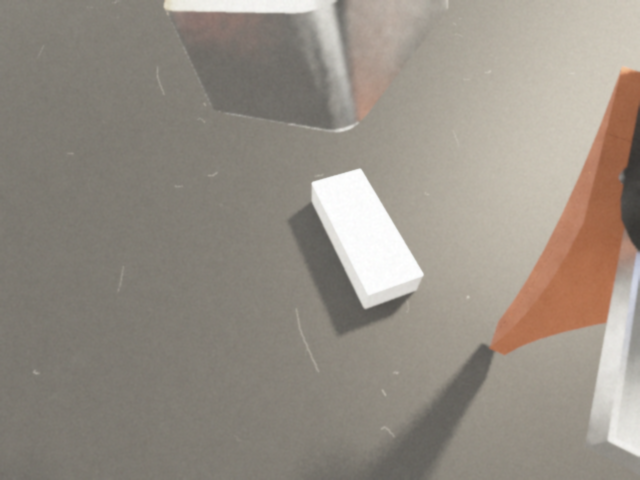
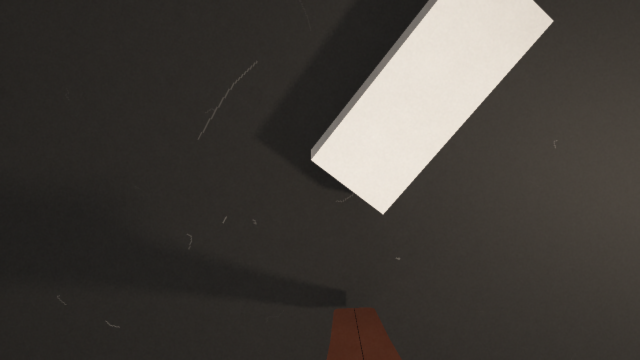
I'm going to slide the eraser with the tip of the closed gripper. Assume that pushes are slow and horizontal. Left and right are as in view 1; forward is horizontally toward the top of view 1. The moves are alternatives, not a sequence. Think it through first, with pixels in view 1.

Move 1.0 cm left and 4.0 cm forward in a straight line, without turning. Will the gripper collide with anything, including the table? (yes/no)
Path of the gripper's tip: [499, 339] to [456, 249]
Height above the table: 0.5 cm to 0.5 cm
Nothing is in the way.
Answer: no

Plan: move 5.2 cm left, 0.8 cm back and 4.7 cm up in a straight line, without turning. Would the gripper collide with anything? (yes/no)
Path of the gripper's tip: [499, 339] to [384, 304]
Height above the table: 0.5 cm to 5.2 cm
Nothing is in the way.
Answer: no

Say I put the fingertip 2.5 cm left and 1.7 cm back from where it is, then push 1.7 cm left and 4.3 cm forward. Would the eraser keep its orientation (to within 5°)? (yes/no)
Center of mass: [362, 234]
Path: [443, 384] to [385, 278]
The line of the push goes through the center of mass.
That leaves almost no lever to turn it.
Answer: yes
